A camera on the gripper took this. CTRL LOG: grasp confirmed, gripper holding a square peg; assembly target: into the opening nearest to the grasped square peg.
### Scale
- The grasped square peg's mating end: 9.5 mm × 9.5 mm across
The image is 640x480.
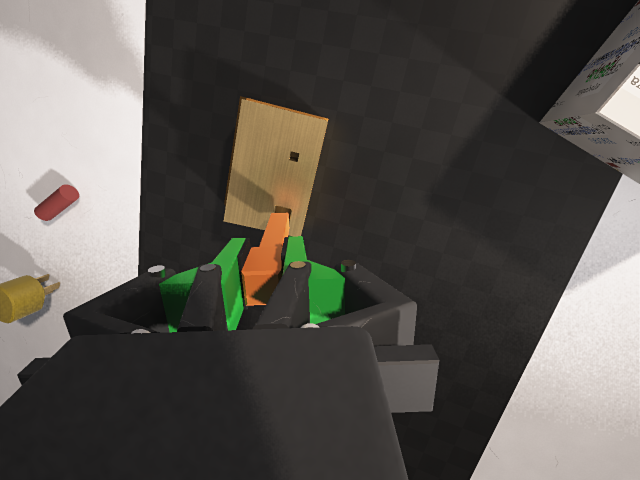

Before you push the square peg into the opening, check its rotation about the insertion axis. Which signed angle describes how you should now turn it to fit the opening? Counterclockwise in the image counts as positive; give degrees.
-15°

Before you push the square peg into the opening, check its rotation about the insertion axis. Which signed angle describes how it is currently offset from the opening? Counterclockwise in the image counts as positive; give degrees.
+15°

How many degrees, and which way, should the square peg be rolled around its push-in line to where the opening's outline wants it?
15° clockwise.
